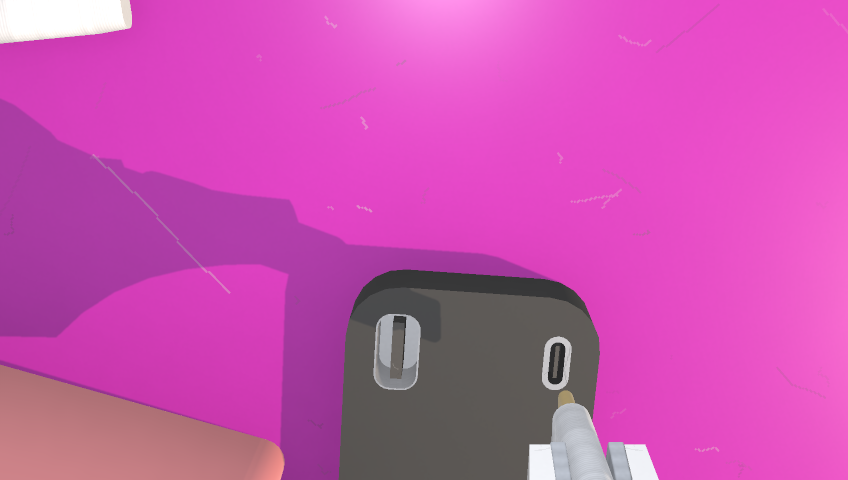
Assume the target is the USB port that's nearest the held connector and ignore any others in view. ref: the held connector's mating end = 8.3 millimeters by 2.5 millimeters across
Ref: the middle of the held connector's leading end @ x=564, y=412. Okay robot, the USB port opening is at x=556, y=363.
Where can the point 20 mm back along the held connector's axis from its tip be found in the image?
x=582, y=467
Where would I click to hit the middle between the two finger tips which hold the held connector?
x=583, y=467
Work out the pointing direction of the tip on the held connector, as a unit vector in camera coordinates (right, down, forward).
[0.00, -0.27, 0.96]
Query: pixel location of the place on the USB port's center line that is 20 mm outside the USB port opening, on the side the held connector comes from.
x=567, y=404
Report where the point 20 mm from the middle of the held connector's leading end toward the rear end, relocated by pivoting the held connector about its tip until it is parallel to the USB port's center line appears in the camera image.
x=578, y=464
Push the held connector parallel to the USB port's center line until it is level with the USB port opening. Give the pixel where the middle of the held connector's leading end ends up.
x=552, y=365
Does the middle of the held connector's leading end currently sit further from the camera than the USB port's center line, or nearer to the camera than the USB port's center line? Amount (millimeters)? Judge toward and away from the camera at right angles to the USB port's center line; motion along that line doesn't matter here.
0 mm
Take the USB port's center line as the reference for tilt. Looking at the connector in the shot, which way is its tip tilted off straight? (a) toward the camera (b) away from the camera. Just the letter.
a
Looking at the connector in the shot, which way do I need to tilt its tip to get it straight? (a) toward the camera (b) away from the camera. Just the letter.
b
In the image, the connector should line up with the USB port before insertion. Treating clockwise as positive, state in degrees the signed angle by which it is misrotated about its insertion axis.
-4°
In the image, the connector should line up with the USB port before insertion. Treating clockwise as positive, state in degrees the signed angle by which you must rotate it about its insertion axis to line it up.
+4°
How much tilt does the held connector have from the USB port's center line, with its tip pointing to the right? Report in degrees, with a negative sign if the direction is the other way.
-1
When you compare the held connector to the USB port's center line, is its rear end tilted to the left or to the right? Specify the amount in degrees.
right, 1°
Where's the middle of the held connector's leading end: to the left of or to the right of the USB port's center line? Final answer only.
left
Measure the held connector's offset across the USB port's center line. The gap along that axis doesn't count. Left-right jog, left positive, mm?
-1 mm
